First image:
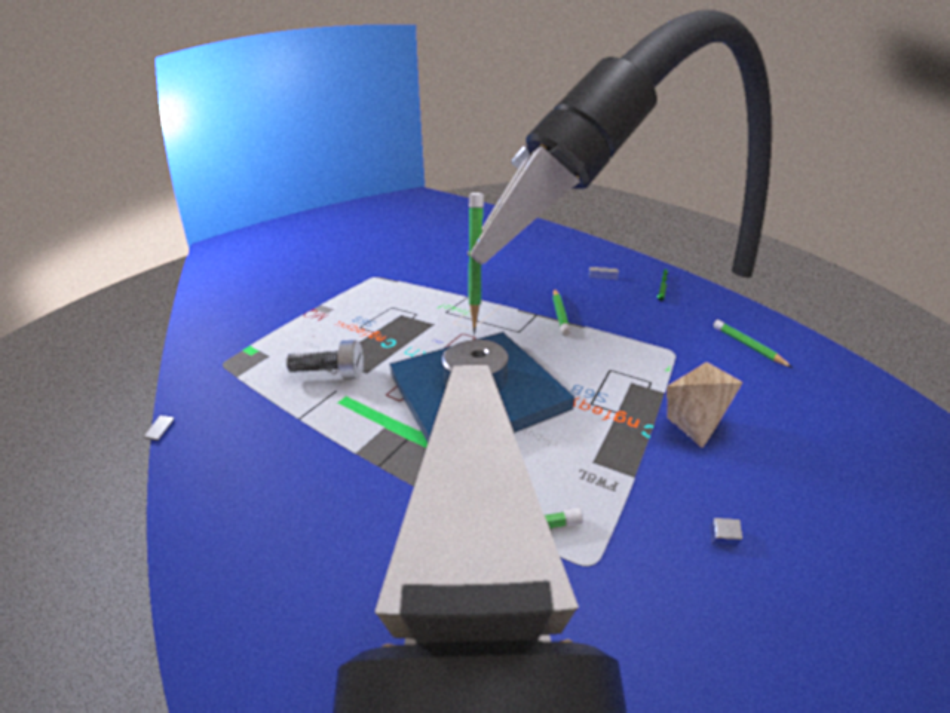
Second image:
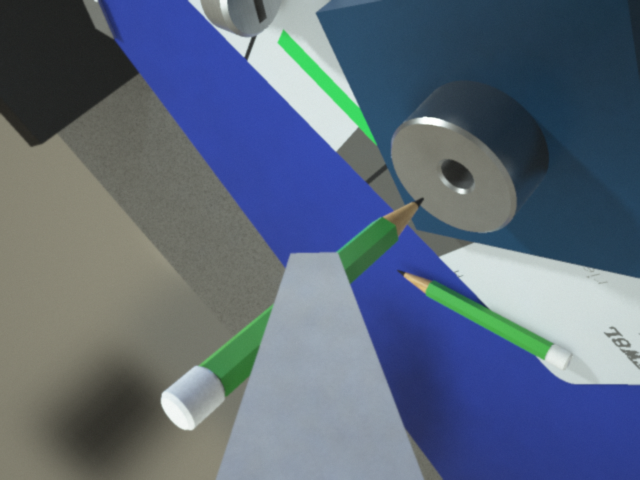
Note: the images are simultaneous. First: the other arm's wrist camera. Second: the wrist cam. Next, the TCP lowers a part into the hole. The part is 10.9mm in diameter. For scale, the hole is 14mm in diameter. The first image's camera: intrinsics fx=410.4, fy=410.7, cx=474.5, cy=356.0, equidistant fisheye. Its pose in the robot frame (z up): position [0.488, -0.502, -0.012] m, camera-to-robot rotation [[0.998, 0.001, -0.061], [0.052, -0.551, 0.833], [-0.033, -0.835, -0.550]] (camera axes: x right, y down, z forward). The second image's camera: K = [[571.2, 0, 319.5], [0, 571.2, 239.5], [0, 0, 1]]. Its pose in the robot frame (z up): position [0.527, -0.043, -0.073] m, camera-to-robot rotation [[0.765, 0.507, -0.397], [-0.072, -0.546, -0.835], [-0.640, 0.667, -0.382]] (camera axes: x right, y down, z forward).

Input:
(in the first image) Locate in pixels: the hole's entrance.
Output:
(478, 352)
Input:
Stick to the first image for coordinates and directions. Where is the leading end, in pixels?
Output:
(474, 334)
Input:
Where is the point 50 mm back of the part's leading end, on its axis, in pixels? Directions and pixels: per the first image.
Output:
(475, 274)
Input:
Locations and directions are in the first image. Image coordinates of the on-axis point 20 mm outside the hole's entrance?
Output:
(477, 332)
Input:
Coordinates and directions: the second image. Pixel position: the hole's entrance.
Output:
(455, 176)
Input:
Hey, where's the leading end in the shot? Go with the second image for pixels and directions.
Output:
(422, 198)
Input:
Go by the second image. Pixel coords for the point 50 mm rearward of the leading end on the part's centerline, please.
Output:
(341, 269)
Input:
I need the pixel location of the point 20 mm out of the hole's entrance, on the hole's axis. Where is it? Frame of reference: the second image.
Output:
(424, 211)
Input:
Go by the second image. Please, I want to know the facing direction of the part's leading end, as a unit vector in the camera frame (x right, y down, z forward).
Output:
[0.61, -0.47, 0.64]
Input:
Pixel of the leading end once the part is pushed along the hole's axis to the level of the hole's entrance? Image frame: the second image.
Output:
(448, 169)
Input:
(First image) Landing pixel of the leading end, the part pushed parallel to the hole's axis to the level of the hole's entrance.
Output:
(475, 351)
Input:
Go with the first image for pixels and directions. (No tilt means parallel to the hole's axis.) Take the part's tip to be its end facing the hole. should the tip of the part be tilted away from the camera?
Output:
yes
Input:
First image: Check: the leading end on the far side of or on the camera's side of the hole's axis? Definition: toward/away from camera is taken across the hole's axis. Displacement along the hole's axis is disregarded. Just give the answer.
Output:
Far side
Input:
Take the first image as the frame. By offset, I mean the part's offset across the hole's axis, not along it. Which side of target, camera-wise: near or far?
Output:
Far.
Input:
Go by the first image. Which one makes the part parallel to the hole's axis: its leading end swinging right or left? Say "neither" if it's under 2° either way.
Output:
Right
